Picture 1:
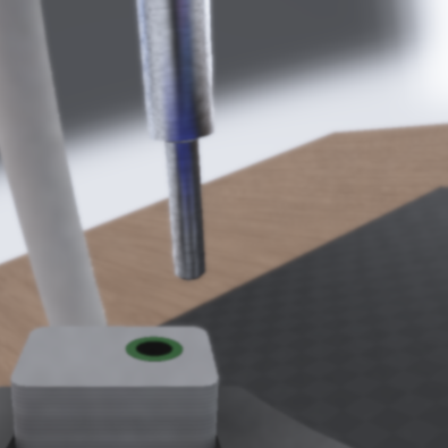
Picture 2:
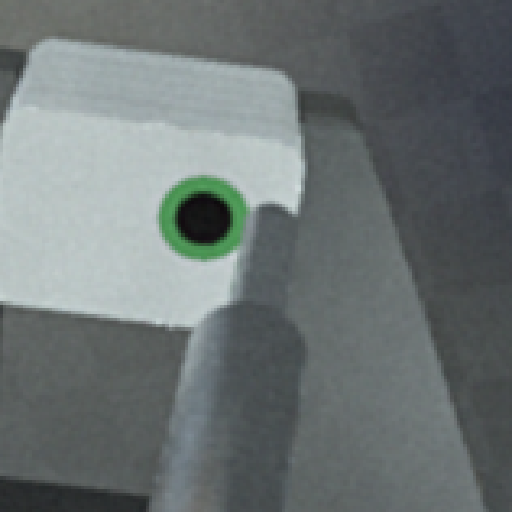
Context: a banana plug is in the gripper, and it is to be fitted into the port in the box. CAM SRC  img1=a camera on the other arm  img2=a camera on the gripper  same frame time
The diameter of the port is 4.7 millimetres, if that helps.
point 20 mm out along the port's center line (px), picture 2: (200, 329)
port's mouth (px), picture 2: (203, 218)
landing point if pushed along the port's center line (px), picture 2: (269, 182)
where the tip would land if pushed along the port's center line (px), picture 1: (188, 336)
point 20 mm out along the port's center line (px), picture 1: (155, 190)
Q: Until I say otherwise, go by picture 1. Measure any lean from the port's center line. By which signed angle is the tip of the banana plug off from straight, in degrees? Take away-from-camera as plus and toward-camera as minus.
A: +7°
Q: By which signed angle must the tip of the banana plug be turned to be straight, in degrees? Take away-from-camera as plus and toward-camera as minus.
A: -7°
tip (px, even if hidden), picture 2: (272, 223)
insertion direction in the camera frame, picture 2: [0.00, -0.33, 0.94]
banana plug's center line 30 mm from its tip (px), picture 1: (173, 20)
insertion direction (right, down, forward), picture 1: [0.00, 0.95, 0.31]
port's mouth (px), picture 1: (154, 348)
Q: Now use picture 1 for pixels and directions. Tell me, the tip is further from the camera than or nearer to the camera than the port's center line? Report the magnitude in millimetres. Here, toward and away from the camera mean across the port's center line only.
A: further, 4.0 mm
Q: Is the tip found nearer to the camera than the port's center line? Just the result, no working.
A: no
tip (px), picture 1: (190, 275)
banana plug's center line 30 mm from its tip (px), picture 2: (227, 463)
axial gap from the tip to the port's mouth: 8.4 mm
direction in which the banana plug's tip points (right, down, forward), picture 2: [0.11, -0.42, 0.90]
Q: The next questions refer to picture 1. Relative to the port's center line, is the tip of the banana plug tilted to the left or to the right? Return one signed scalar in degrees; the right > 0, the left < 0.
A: 5
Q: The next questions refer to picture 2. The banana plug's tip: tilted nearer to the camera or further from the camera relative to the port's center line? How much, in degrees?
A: nearer, 5 degrees
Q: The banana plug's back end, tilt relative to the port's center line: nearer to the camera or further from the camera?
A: further
